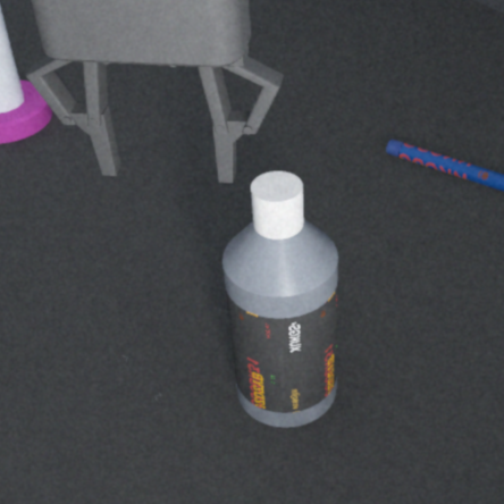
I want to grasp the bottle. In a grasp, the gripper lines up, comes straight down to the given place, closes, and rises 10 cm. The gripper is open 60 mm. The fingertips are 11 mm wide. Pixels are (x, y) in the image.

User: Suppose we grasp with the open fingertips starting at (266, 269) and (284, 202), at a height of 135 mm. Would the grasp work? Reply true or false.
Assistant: true
